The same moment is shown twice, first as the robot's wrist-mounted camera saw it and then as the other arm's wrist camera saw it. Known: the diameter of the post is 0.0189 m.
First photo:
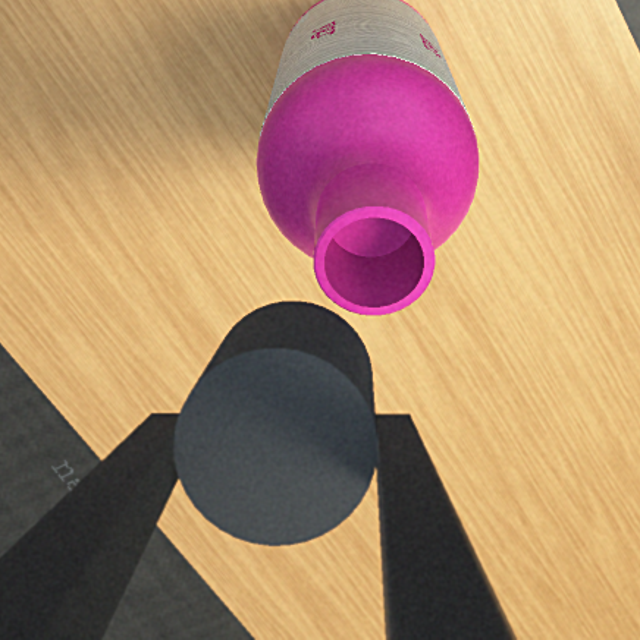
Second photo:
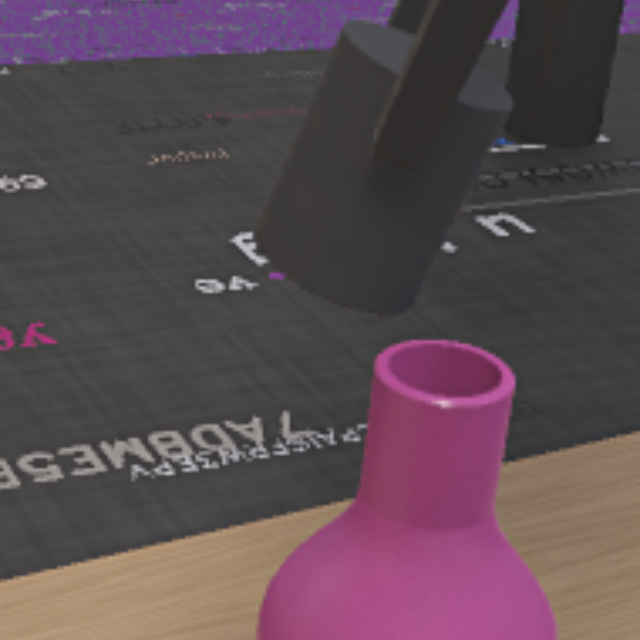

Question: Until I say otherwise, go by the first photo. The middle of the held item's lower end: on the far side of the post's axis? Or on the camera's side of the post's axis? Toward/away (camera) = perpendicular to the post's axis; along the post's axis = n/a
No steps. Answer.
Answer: Far side
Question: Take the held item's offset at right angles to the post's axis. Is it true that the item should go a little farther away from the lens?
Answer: No
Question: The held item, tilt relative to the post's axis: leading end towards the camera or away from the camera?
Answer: Away
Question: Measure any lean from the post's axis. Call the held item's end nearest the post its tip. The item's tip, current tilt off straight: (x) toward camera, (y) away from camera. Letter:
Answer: y
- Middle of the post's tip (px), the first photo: [374, 263]
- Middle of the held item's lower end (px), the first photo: [293, 378]
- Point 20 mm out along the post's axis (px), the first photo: [378, 328]
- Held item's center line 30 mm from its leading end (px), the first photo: [276, 444]
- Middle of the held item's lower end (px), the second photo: [334, 267]
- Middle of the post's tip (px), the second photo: [445, 370]
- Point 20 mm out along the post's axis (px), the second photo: [464, 232]
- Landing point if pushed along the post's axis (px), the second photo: [328, 320]
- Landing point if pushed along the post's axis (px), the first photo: [295, 351]
